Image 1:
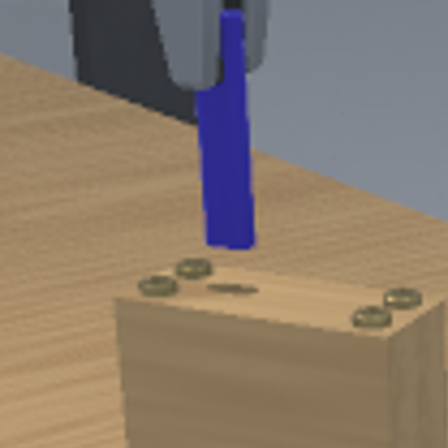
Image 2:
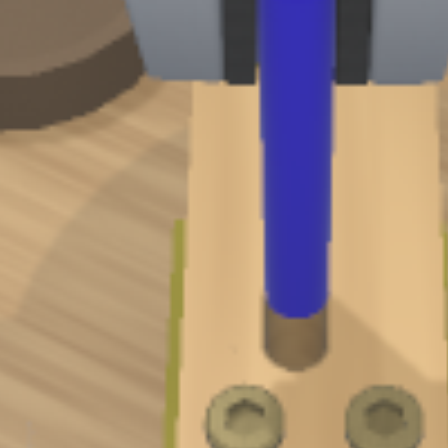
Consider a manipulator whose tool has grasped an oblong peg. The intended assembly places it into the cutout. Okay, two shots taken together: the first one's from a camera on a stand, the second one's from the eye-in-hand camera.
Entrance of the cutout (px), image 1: [233, 287]
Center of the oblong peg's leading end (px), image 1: [230, 244]
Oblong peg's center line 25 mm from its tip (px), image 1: [221, 98]
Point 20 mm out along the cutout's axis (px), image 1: [226, 174]
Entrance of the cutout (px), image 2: [296, 320]
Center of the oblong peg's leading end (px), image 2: [297, 271]
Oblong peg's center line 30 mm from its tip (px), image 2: [297, 39]
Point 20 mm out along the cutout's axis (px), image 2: [296, 187]
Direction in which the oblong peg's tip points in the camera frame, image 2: [-0.05, 0.54, 0.84]
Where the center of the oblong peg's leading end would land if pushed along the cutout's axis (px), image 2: [297, 319]
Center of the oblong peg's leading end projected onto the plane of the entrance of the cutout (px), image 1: [233, 287]

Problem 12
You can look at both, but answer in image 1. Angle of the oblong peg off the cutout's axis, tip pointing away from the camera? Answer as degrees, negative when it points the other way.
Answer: -0.2

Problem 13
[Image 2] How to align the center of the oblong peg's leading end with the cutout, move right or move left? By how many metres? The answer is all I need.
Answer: 0.000 m
